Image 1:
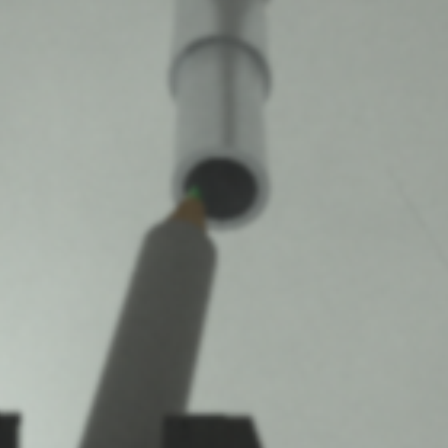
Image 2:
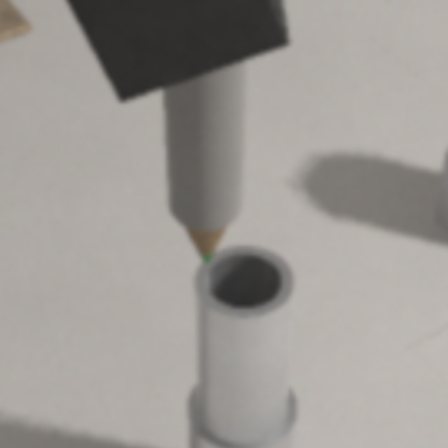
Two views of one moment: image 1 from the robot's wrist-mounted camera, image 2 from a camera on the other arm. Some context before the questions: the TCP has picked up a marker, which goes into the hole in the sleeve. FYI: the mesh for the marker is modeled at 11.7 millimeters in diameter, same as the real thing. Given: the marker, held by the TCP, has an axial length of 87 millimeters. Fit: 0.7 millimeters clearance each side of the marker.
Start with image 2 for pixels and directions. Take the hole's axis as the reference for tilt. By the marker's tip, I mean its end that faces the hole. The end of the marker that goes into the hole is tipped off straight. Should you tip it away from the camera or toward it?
toward
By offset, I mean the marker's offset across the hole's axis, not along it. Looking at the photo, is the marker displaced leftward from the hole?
Yes
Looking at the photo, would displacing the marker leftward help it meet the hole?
No
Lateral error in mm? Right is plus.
-6.3 mm
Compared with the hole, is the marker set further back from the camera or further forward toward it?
Further forward
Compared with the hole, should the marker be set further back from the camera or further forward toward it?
Further back
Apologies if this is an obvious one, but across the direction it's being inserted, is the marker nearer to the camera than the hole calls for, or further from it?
nearer
